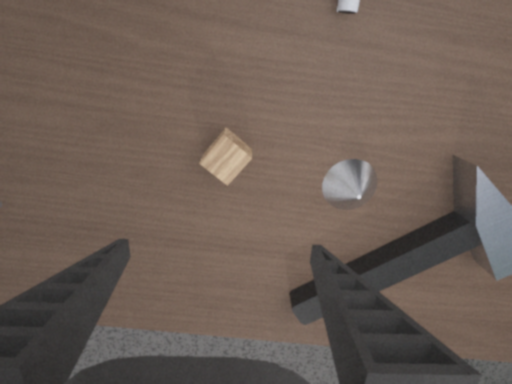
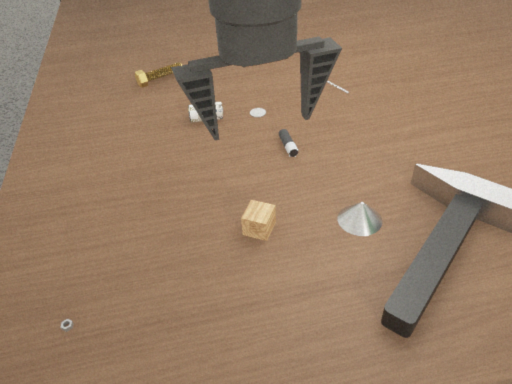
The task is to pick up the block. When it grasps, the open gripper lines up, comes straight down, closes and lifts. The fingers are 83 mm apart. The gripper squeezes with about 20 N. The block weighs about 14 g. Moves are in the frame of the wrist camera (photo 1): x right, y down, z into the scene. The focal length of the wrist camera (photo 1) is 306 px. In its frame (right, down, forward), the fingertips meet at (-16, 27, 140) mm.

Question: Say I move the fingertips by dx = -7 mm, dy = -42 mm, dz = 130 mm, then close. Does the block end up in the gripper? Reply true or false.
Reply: false

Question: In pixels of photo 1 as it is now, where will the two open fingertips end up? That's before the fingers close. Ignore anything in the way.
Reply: (182, 173) and (276, 176)
